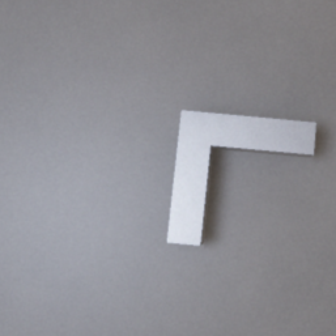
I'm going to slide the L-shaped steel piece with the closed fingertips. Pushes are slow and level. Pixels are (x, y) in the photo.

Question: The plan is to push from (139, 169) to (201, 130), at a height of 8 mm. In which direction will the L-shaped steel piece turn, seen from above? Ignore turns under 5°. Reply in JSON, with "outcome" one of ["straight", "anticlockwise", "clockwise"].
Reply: {"outcome": "clockwise"}
